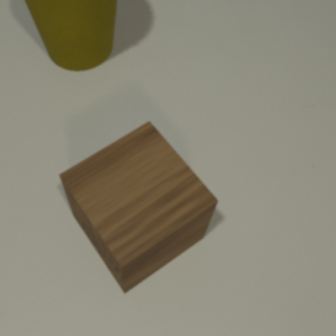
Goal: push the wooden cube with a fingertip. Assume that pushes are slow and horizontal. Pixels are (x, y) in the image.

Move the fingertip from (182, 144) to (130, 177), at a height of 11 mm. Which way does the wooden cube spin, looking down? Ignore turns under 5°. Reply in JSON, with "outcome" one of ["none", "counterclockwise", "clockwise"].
{"outcome": "counterclockwise"}
